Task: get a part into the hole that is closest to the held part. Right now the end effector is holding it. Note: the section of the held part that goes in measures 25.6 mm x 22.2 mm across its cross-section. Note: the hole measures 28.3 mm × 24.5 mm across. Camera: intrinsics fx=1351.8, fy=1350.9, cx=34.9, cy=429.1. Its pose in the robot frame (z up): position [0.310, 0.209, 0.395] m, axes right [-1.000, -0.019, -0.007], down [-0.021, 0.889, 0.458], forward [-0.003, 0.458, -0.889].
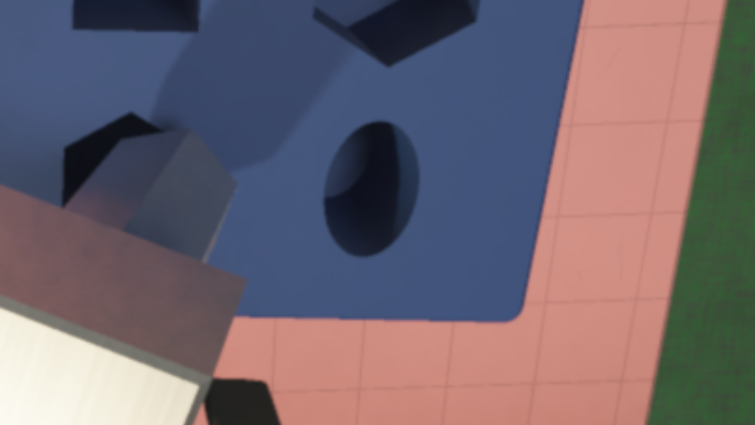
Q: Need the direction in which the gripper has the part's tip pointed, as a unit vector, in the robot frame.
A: [-0.25, 0.02, -0.97]
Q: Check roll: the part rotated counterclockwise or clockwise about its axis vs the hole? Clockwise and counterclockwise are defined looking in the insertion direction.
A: Clockwise
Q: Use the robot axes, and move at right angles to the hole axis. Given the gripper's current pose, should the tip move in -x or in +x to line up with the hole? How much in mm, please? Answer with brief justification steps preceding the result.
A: Move right ≈ -6.9 mm, along [-0.96, -0.26, 0.00]
Move away from the camera ≈ 0.7 mm, along [-0.26, 0.96, 0.00]
x: -6.9 × -0.96 + 0.7 × -0.26 = 6.4 mm
Final answer: +x, 6.4 mm
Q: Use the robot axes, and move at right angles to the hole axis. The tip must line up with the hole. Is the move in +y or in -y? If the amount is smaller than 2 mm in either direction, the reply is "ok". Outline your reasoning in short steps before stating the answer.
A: Move right ≈ -6.9 mm, along [-0.96, -0.26, 0.00]
Move away from the camera ≈ 0.7 mm, along [-0.26, 0.96, 0.00]
y: -6.9 × -0.26 + 0.7 × 0.96 = 2.5 mm
Final answer: +y
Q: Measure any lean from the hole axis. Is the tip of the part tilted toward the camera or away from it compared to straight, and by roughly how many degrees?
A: Away from the camera, 5°
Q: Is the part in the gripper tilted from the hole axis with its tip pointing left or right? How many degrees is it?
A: Right, 13 degrees
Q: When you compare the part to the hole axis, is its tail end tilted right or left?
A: Left
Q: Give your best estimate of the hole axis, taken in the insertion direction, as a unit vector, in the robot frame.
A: [0.00, 0.00, -1.00]
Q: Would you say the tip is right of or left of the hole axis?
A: Right
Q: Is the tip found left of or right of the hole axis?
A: Right
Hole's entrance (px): (127, 185)
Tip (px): (167, 194)
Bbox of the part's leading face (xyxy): [102, 129, 234, 256]
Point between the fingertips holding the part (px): (32, 386)
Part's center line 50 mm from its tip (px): (111, 285)
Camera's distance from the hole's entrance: 26.1 cm
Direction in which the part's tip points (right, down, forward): [0.25, -0.42, 0.87]
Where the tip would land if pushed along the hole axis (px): (162, 173)
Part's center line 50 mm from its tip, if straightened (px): (194, 297)
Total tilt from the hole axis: 14 degrees
